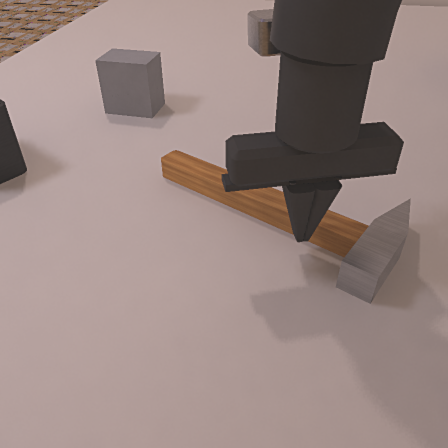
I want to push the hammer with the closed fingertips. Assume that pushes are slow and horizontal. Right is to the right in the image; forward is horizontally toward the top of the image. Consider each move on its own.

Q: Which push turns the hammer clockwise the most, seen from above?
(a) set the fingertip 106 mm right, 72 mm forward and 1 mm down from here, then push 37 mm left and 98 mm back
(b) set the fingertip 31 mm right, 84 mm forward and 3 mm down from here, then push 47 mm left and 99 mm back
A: (a)

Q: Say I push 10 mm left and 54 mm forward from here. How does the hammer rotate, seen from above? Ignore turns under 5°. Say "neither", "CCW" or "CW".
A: CW

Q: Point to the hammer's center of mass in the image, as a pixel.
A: (361, 243)

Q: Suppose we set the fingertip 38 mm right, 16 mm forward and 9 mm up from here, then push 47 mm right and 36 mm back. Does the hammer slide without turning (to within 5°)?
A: No

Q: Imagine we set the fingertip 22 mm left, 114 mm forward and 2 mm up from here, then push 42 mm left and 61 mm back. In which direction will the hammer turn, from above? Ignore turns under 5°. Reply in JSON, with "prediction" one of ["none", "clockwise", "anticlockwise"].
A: {"prediction": "anticlockwise"}

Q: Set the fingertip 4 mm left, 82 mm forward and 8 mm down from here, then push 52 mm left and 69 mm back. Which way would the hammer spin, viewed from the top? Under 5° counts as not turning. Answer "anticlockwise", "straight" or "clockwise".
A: anticlockwise

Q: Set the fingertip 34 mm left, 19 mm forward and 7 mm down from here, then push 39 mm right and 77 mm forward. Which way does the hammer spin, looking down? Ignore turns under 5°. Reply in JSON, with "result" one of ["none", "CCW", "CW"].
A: {"result": "CW"}

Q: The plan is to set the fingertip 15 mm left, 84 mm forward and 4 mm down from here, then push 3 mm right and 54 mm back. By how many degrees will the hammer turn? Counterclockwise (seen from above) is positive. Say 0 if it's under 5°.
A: 22

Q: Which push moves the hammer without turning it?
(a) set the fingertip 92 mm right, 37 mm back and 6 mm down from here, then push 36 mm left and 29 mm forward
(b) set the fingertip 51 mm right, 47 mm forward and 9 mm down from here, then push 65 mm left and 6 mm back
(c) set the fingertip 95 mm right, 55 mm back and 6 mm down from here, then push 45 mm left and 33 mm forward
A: (a)
